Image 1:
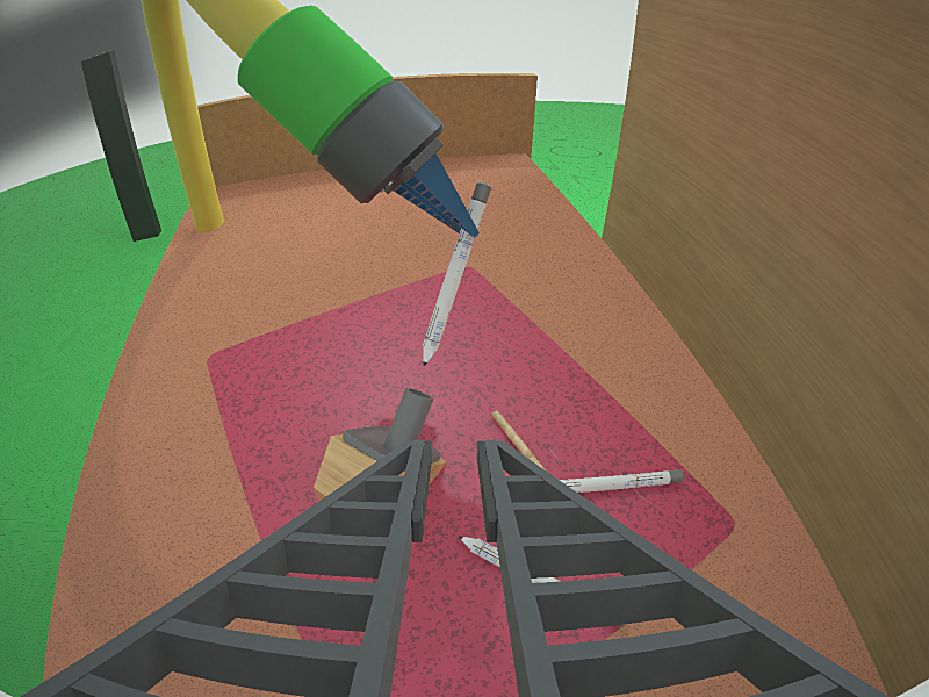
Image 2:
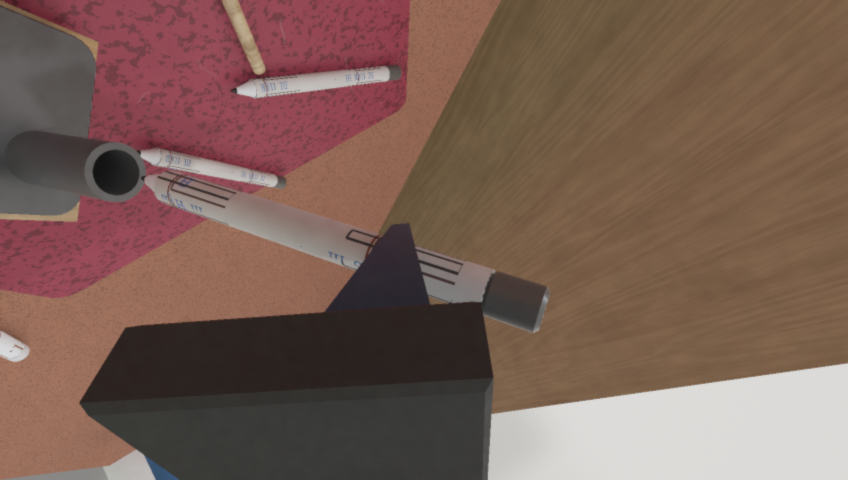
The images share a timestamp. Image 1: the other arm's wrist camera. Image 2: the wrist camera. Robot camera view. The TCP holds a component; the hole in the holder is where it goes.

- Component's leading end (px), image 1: (424, 365)
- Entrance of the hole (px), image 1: (419, 393)
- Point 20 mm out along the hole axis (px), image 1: (430, 367)
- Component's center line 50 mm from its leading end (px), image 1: (446, 297)
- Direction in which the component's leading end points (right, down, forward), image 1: [-0.32, 0.94, 0.16]
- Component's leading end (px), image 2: (142, 177)
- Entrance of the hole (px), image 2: (117, 172)
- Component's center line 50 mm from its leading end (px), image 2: (258, 216)
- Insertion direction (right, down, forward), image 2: [-0.93, -0.18, 0.33]
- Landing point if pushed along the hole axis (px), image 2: (103, 170)
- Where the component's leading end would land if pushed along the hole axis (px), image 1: (414, 391)
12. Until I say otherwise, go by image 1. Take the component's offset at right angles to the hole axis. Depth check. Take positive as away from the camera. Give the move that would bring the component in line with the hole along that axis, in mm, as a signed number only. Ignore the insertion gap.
-2.0
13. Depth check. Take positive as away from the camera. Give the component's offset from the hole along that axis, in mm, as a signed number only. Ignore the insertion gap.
+2.0
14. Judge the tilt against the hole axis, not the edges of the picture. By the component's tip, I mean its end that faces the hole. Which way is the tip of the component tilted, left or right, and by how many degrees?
Right, 3 degrees
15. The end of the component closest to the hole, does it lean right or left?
It leans right.
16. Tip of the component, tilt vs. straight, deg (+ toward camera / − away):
-5°
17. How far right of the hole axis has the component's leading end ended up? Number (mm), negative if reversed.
-4.3
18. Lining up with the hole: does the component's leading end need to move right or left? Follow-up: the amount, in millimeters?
Right, 4.3 mm
